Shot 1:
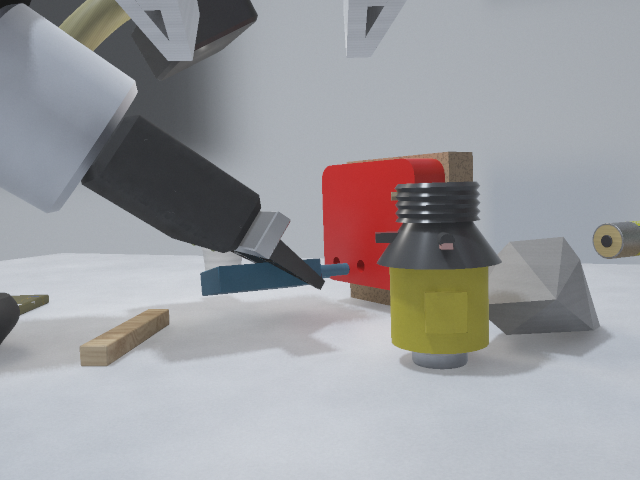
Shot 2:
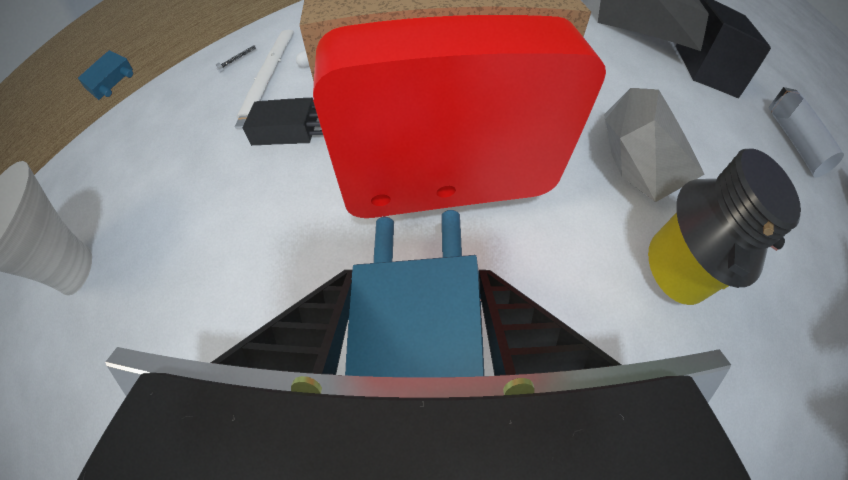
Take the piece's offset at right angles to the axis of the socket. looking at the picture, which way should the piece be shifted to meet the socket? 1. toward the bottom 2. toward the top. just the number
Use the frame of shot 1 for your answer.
2

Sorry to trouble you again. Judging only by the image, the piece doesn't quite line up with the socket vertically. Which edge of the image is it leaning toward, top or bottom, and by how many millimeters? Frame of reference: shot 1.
Bottom, 2.3 mm

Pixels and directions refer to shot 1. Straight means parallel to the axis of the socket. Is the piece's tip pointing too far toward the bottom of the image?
Yes

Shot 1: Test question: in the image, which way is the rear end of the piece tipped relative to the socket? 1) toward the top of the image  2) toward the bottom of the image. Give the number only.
1

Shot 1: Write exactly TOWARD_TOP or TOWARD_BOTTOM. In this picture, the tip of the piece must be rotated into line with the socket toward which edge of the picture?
TOWARD_TOP

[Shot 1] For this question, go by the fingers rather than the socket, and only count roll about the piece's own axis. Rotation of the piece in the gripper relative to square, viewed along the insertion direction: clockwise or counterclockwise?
Counterclockwise

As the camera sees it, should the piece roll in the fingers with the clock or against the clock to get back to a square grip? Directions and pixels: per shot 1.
with the clock

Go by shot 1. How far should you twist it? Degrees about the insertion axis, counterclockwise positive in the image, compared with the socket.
-11

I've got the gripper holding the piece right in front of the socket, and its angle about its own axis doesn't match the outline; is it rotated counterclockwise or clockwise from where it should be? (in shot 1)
It's rotated 11° counterclockwise from where it should be.

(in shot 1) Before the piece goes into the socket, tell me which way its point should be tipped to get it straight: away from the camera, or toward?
Away

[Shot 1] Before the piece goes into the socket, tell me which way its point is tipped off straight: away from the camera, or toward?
Toward

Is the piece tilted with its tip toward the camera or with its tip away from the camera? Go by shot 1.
It's tilted 9° with its tip toward the camera.
